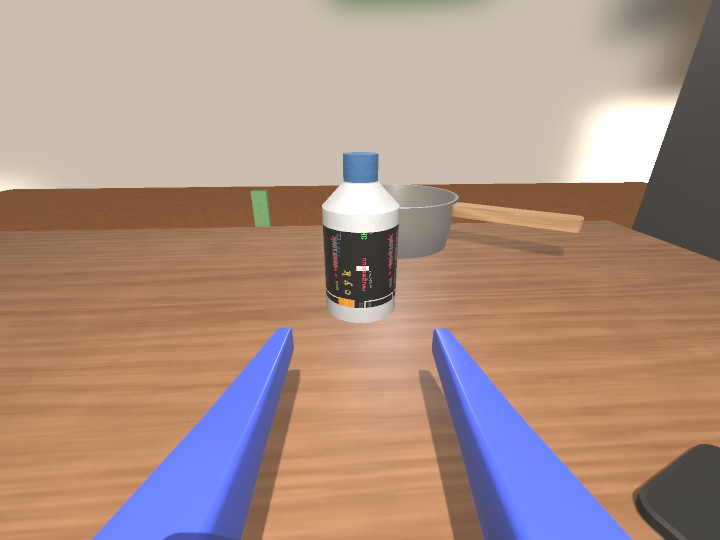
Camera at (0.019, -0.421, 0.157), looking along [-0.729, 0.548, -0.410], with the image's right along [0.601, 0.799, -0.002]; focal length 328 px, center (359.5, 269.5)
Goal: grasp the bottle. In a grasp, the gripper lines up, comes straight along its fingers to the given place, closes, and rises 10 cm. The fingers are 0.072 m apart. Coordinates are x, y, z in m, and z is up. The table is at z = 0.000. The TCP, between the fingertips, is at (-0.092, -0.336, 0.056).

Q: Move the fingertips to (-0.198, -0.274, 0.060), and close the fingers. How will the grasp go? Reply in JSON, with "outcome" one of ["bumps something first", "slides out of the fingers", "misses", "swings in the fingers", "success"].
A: {"outcome": "bumps something first"}

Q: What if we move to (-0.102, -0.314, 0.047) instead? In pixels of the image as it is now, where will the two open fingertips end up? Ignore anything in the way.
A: (320, 329) and (442, 329)

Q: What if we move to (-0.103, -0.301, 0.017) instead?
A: (339, 359) and (450, 360)
